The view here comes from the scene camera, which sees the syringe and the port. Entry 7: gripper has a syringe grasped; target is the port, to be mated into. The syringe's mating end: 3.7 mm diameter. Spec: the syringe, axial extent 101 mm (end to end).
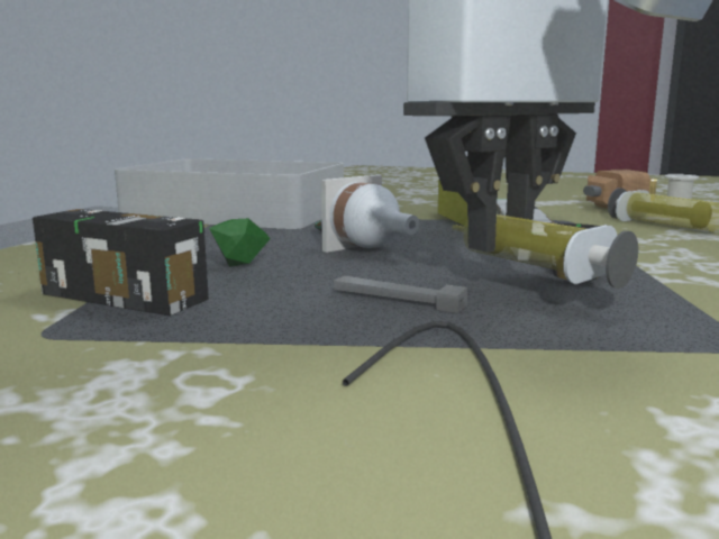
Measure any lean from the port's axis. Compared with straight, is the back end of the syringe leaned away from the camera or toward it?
Away from the camera
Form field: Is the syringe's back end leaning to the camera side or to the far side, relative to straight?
The back end leans 3° to the far side.
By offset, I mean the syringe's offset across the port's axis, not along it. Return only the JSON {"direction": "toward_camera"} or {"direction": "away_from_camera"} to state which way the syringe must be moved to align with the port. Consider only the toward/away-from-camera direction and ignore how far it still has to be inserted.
{"direction": "away_from_camera"}
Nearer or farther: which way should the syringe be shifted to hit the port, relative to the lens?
Farther
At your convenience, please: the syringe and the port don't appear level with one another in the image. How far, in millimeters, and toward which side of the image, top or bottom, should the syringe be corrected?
Toward the bottom, 3.4 mm
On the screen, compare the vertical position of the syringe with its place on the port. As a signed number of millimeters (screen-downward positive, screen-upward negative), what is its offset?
-3.4 mm
